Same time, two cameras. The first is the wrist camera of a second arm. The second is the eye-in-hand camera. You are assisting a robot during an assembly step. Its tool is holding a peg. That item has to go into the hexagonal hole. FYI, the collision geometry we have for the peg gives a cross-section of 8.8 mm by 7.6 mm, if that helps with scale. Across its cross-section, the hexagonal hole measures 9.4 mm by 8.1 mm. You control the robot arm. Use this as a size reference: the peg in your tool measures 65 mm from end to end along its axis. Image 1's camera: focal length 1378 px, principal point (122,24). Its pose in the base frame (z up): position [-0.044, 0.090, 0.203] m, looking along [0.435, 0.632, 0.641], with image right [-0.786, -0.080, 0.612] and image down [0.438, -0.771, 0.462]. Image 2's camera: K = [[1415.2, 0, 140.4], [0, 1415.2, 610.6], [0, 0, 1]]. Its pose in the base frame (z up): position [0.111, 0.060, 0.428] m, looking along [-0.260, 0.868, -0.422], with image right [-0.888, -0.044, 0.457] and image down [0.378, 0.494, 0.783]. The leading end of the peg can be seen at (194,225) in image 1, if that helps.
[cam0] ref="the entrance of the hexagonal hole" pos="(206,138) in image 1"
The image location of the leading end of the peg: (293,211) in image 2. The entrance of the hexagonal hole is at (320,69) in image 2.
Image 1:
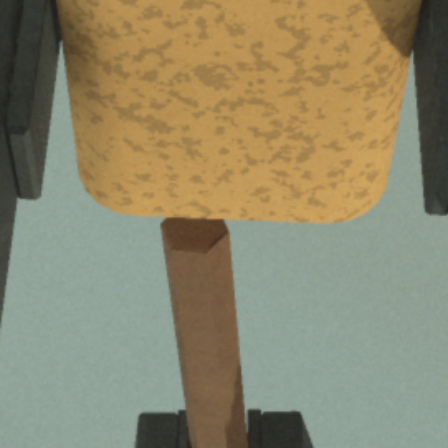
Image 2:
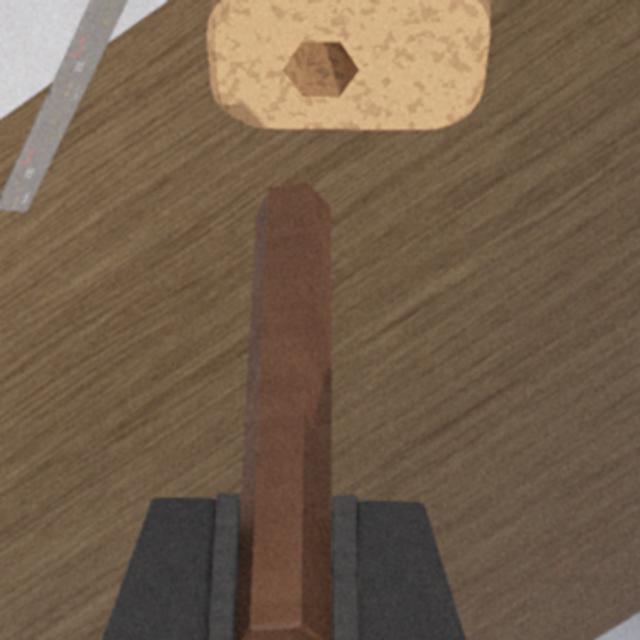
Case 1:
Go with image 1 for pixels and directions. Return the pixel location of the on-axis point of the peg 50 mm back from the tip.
(218,442)
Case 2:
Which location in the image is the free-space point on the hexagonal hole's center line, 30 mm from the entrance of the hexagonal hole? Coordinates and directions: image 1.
(205,271)
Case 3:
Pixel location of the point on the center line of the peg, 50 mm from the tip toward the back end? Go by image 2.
(285,529)
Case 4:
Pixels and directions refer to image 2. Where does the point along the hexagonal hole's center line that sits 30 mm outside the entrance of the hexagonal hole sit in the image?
(300,249)
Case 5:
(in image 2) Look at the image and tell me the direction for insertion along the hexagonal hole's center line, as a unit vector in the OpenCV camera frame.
[0.14, -0.86, 0.49]
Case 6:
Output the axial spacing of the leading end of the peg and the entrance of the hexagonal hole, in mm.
22.1 mm
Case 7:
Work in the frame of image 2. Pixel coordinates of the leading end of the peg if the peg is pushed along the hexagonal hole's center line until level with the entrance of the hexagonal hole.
(308,83)
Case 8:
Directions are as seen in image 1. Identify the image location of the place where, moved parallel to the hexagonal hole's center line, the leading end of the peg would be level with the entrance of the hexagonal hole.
(193,123)
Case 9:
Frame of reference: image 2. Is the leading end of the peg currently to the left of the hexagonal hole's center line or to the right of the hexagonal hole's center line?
left
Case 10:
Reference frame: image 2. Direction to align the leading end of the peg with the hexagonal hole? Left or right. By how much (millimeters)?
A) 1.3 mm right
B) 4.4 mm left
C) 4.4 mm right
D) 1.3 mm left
A
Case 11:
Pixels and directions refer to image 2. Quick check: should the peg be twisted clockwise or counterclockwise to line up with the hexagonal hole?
clockwise
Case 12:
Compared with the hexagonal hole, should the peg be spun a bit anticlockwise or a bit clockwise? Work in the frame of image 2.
clockwise
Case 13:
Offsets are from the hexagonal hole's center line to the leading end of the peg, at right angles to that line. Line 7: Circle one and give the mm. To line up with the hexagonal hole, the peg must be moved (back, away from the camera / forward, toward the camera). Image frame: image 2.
Forward, toward the camera, 2.1 mm
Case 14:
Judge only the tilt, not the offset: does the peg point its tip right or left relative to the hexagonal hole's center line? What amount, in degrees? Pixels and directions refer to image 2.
left, 3°
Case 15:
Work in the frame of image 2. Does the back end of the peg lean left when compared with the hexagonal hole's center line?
no
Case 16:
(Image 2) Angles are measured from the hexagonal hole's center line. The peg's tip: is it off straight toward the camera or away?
Away, by 9°.
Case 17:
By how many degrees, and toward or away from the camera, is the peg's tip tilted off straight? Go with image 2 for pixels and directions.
9 degrees, away from the camera.
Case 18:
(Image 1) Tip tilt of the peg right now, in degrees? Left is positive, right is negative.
+4°
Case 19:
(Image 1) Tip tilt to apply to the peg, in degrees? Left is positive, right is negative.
-4°
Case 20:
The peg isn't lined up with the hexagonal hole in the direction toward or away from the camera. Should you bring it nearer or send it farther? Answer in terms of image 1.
Nearer
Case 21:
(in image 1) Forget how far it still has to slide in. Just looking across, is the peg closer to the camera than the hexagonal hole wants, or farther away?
farther away
